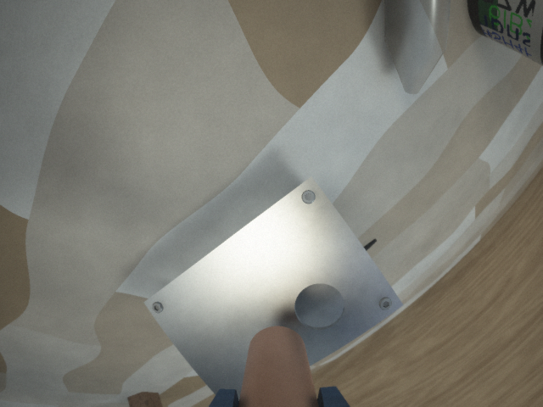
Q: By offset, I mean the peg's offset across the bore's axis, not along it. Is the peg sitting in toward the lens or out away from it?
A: out
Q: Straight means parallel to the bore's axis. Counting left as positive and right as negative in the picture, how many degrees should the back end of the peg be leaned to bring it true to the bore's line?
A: 8°
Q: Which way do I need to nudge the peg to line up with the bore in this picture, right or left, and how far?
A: Right, 12.8 mm
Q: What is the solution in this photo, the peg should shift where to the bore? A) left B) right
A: B
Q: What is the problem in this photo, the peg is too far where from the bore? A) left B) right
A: A
